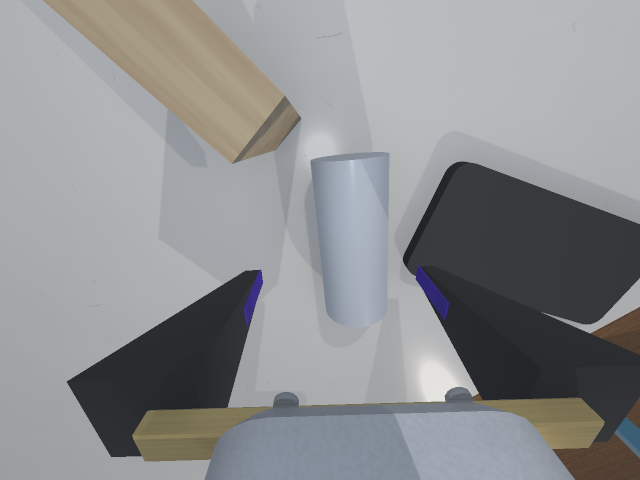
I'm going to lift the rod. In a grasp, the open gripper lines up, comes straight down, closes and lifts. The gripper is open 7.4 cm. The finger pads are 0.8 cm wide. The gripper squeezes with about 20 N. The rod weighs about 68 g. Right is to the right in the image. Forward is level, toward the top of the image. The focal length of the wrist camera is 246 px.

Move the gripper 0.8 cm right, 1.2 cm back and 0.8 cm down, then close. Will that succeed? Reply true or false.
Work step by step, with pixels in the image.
Open fingertips: (282, 287) and (422, 284)
Their height above the table: 2.1 cm
Way in: clear.
The fingers overlap it by 1.3 cm from their tips.
Width at the pads: 3.2 cm
Once gripped, the pads press on it about 15° from head-on.
Weight: about 68 g
Center of mass: (352, 240), 2.5 cm horizontally from the middle of where it's gripped
The pads can hold that.
Answer: true
